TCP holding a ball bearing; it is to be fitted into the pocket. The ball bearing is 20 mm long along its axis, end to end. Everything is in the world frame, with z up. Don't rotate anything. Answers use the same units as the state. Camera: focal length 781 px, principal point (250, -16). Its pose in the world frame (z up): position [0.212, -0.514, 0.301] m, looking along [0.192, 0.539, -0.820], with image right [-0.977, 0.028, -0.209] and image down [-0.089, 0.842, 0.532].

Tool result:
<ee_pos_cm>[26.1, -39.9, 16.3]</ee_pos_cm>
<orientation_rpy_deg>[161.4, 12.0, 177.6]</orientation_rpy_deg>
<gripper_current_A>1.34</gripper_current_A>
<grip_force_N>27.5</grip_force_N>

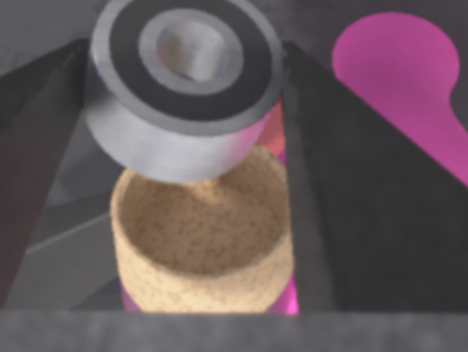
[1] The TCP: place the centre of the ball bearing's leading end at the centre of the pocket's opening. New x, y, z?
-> [25.6, -36.4, 16.1]

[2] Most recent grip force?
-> 27.5 N
